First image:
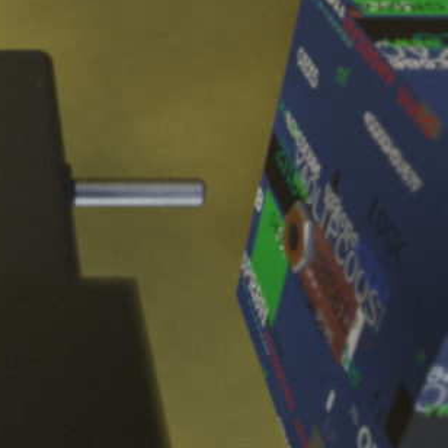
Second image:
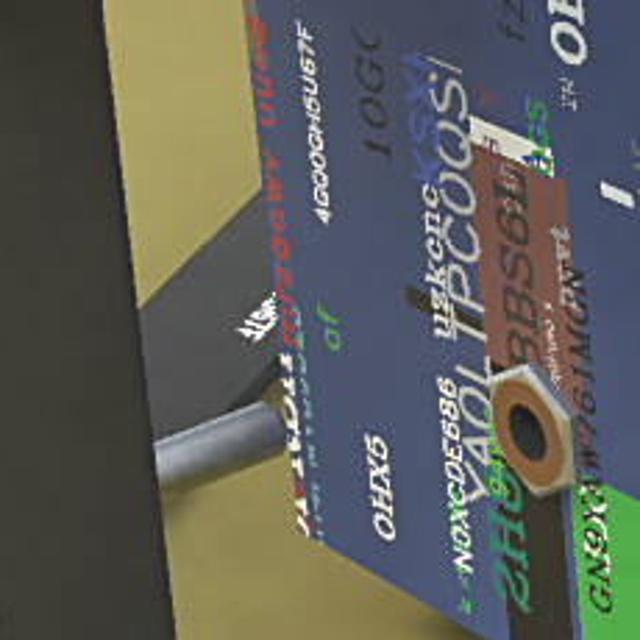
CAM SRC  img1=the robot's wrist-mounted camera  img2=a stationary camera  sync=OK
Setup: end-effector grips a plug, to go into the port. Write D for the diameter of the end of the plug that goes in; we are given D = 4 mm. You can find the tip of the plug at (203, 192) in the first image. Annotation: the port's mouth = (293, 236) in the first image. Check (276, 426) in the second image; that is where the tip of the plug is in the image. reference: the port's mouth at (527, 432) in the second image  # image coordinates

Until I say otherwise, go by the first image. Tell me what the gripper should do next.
Shift the plug 0.0061 m down in the image and 0.0074 m away from the camera. Then push it straight in.
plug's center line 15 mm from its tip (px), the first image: (92, 192)
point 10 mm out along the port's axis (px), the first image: (223, 236)
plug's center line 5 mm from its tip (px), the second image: (218, 449)
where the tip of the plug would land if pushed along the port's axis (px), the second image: (443, 360)
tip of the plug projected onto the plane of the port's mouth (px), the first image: (313, 192)
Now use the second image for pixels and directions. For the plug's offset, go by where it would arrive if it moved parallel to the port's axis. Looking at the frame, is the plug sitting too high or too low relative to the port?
Too high
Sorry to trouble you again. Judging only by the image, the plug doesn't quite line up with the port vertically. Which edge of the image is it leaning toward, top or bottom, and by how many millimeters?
Top, 6.9 mm
